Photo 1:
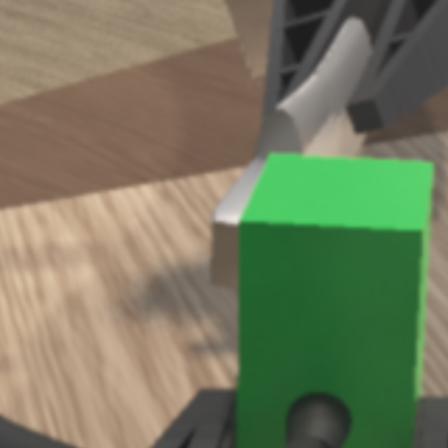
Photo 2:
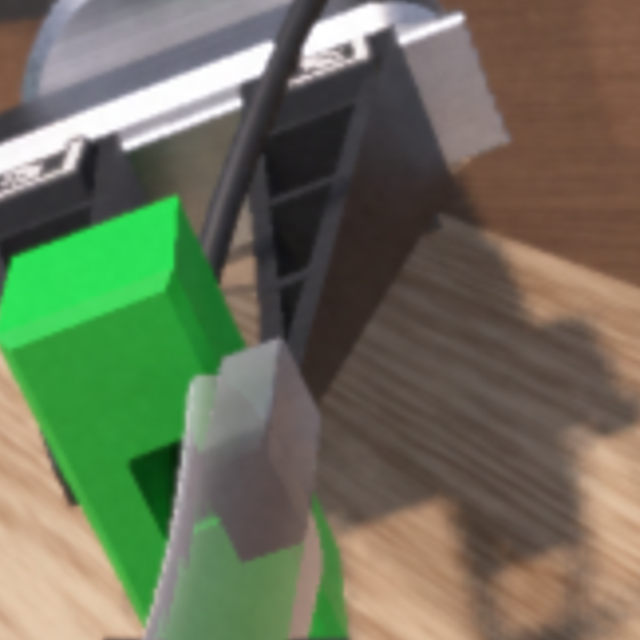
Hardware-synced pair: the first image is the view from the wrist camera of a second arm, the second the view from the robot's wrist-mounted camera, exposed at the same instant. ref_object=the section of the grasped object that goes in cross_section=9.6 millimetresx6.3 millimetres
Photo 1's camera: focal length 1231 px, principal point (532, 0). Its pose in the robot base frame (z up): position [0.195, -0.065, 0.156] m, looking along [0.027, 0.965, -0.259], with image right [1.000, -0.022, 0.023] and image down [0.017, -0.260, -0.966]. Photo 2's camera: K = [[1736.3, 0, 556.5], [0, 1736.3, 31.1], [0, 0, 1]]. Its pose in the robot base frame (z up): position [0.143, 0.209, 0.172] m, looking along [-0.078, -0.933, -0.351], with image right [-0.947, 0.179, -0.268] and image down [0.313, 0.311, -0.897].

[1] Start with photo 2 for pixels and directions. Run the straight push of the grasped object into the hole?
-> Not yet. Swing the grasped object's back end 6° to the right and 2° nearer to the camera, pivoting on its tip. Move the grasped object 8.8 mm to the left and 11.8 mm further from the camera. Then push it straight in.

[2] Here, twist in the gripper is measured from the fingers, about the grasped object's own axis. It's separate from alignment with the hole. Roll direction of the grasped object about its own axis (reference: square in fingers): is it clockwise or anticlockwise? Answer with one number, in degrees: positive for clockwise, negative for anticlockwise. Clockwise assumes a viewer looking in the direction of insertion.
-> -23

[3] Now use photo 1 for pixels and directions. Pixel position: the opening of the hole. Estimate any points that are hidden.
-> (342, 327)

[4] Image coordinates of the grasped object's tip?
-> (233, 256)

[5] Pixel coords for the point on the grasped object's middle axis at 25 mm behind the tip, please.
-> (294, 169)

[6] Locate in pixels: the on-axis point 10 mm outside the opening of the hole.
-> (352, 284)

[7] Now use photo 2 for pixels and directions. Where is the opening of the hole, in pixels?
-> (178, 489)

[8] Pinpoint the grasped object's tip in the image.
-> (272, 381)

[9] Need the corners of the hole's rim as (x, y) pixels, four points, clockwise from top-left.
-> (125, 460), (191, 435), (231, 517), (166, 543)

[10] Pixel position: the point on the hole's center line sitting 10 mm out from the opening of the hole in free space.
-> (176, 551)

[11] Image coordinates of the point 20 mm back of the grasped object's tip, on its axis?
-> (252, 508)

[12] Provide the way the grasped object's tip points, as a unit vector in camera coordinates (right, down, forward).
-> [-0.07, -0.34, 0.94]

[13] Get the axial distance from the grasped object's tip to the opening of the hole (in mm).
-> 1.0

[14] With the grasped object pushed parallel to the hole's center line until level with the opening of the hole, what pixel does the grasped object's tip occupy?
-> (272, 376)

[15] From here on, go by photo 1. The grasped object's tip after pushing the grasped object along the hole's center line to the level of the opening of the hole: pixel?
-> (231, 260)
